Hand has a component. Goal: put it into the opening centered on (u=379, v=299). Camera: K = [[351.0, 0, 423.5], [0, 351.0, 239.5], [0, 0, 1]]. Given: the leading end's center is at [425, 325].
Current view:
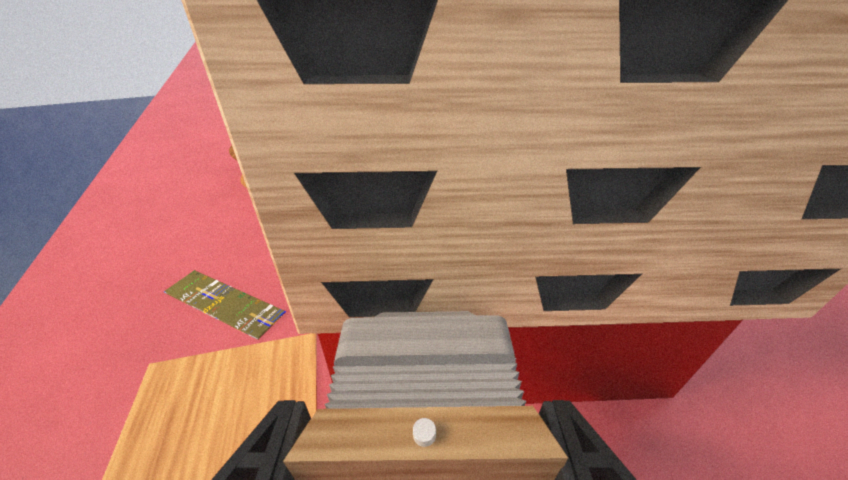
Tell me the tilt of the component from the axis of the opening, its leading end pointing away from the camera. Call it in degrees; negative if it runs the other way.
1
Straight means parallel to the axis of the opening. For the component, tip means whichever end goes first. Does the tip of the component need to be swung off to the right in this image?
No.
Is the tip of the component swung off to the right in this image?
Yes.
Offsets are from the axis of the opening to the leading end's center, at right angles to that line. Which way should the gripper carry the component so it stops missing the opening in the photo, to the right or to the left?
It should carry it to the left.
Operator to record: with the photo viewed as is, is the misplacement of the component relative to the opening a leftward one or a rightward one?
Rightward
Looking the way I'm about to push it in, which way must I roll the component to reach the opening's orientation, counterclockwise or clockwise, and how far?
Clockwise, 2°.
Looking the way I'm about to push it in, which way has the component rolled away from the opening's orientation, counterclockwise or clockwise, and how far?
Counterclockwise, 2°.
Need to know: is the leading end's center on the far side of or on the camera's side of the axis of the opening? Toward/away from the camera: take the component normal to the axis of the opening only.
Far side
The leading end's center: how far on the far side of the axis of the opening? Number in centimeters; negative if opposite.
0.86
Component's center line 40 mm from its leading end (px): [425, 468]
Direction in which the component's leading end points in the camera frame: [0.00, -0.61, 0.80]
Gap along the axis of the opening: 0.34 cm
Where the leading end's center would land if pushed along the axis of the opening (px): [424, 317]
